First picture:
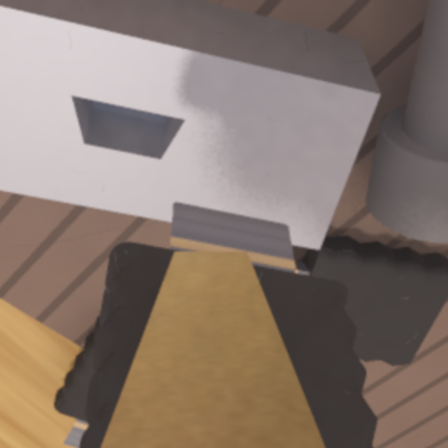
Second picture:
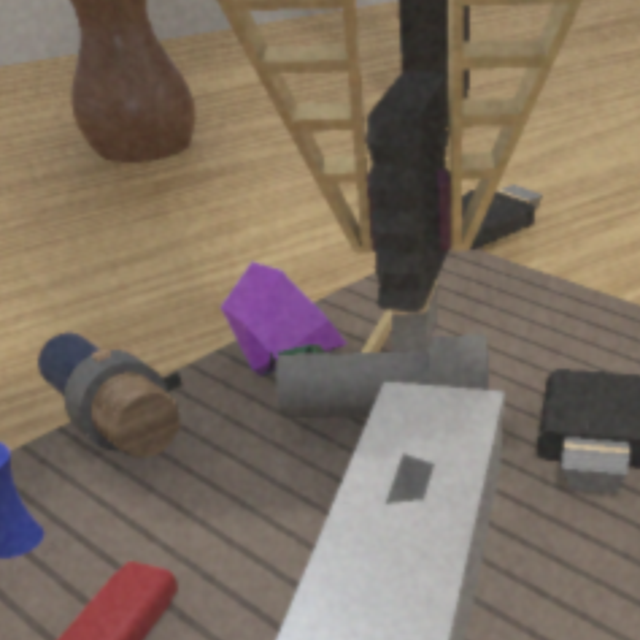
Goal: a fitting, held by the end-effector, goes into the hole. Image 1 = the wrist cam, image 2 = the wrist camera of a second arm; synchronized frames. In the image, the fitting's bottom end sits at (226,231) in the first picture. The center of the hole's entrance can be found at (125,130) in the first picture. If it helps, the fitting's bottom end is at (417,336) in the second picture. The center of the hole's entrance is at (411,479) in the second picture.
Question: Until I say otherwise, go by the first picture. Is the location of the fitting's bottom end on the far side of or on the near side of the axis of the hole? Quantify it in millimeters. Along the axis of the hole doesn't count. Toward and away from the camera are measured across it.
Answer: 1.0 mm to the far side
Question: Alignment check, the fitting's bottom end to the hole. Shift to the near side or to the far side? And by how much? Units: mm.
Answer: 1.0 mm to the near side
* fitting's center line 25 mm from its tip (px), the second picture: (413,233)
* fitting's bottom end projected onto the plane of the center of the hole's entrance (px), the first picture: (222,144)
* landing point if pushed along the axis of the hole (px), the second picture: (420,437)
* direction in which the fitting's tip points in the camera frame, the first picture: [-0.02, -0.71, 0.70]
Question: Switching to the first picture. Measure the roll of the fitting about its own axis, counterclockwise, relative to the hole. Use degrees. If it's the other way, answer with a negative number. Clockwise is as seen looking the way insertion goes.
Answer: -0.7
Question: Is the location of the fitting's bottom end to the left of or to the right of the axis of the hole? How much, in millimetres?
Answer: 18.4 mm right
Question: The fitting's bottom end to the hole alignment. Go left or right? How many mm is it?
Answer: 18.4 mm left
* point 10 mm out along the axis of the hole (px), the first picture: (121,156)
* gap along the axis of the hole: 29.2 mm
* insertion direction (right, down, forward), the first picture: [-0.02, -0.71, 0.70]
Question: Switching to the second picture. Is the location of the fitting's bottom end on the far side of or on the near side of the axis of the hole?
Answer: far side
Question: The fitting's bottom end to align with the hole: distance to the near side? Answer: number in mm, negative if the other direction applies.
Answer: 18.2
